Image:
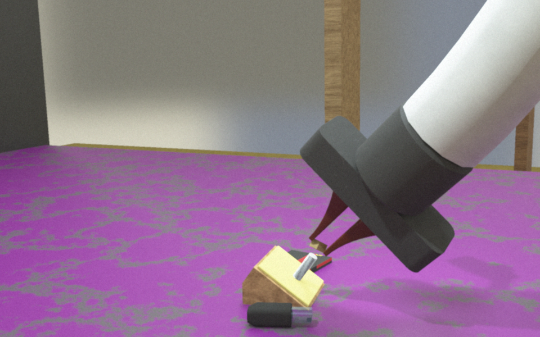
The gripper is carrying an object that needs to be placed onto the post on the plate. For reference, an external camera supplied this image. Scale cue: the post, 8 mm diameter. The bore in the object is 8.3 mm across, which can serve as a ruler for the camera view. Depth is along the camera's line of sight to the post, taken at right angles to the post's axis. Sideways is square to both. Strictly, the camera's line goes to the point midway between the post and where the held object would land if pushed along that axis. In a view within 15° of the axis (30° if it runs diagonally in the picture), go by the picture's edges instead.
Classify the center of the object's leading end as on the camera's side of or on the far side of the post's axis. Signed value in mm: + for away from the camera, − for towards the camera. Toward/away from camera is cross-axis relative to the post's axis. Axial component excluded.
-7.1
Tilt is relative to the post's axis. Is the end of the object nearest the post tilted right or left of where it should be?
right
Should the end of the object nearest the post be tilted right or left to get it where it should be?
left
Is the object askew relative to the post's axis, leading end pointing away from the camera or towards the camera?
towards
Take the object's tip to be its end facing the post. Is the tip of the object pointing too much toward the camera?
Yes
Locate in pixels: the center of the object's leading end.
x=316, y=249
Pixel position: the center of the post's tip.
x=313, y=255
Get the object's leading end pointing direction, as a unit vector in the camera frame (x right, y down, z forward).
[-0.45, 0.89, -0.10]
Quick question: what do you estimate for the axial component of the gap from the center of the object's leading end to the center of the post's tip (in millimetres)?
8.8
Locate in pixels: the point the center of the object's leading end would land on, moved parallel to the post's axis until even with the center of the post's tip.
x=310, y=257
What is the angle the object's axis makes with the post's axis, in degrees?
25
